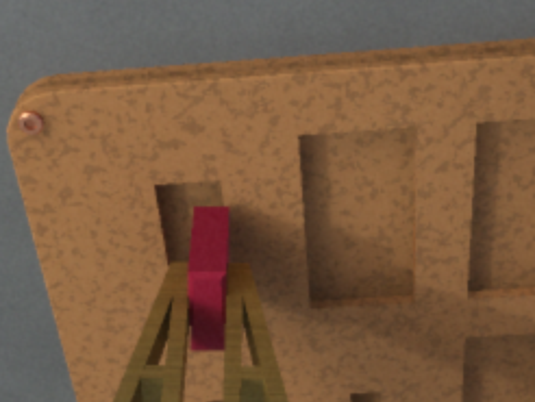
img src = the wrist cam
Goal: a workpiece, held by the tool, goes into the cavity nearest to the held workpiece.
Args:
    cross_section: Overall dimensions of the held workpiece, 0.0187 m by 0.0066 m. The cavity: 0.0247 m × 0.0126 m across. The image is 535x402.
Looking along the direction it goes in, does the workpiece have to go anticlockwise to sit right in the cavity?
Yes
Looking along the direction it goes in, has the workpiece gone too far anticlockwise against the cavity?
No
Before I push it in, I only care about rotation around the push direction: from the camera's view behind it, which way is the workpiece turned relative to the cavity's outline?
Clockwise
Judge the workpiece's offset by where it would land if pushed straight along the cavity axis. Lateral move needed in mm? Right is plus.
-3 mm
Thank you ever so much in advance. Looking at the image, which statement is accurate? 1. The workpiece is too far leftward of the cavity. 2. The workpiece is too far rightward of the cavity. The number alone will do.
2
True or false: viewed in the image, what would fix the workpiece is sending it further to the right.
False
